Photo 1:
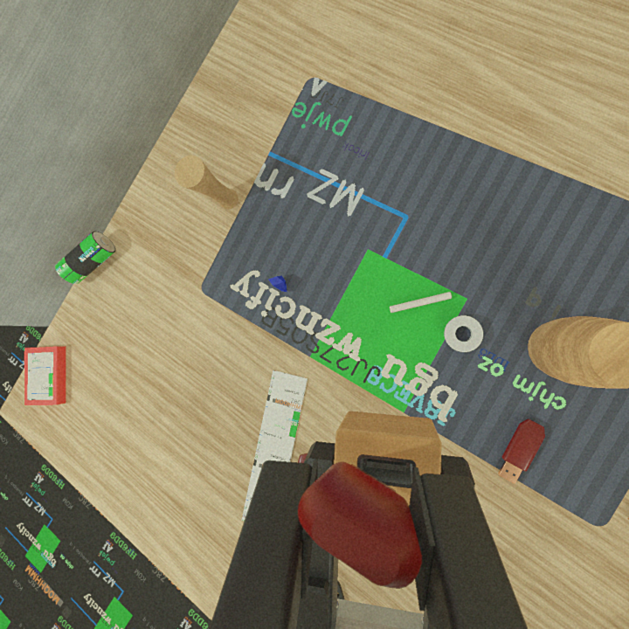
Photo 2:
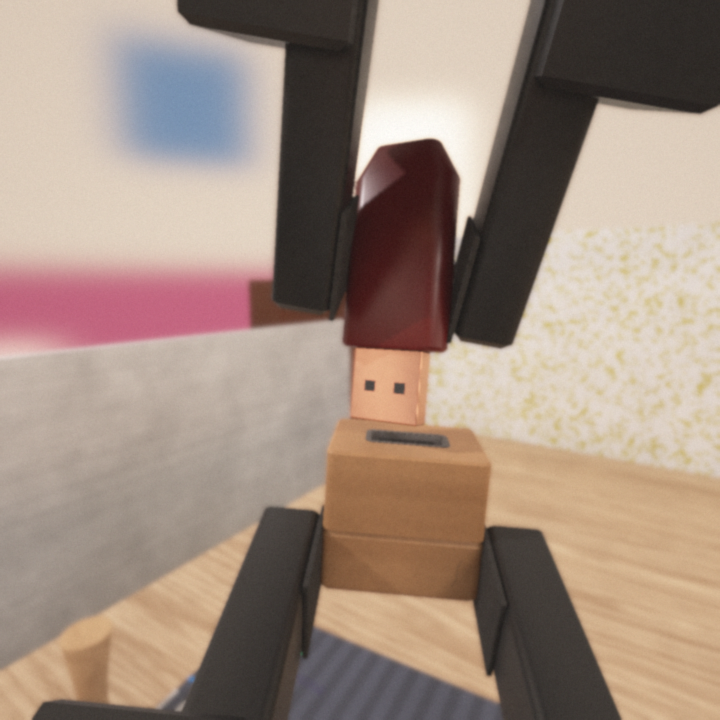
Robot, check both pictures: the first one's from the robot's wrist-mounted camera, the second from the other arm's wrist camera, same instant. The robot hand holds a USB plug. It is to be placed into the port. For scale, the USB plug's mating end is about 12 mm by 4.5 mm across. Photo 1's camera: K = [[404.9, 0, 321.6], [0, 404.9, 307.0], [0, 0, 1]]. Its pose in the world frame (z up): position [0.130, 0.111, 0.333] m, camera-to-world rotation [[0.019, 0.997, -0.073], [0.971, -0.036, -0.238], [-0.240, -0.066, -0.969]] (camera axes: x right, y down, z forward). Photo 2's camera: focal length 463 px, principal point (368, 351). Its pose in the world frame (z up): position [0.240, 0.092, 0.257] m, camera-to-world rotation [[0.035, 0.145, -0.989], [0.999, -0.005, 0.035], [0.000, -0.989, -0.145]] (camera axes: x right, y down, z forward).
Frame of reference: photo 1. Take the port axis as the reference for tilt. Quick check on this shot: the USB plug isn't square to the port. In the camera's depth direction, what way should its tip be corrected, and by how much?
Toward the camera, 11.3°
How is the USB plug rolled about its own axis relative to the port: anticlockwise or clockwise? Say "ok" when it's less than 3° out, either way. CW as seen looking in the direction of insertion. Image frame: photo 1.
Clockwise
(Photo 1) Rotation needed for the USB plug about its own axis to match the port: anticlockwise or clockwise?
Anticlockwise
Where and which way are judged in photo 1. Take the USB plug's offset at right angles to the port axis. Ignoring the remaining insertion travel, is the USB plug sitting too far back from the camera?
Yes.
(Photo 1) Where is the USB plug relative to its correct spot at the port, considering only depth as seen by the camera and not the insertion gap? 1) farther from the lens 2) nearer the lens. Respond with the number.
1
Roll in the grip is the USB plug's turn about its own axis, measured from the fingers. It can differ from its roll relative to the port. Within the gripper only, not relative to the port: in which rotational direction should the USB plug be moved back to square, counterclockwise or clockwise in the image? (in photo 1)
Counterclockwise
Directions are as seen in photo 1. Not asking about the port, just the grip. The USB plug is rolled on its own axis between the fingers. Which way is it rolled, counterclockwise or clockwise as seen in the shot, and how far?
Clockwise, 25.4°
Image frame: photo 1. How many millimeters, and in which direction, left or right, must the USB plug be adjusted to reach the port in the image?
3.6 mm, right
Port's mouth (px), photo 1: (385, 471)
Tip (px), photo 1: (369, 485)
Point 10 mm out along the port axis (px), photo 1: (385, 486)
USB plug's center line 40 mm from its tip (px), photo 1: (357, 532)
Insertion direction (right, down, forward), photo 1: [0.17, 0.06, 0.98]
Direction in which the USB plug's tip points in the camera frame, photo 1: [0.15, 0.25, 0.96]
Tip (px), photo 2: (387, 421)
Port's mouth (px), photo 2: (407, 438)
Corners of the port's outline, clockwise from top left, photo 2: (371, 430), (442, 436), (445, 446), (370, 440)
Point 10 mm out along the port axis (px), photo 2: (411, 381)
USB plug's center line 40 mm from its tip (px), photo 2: (406, 186)
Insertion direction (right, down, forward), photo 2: [-0.07, 0.99, 0.15]
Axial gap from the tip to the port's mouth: 3.6 mm
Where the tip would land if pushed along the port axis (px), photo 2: (385, 441)
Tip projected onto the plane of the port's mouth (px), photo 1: (370, 480)
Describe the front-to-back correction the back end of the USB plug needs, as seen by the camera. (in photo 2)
Leaning toward the camera
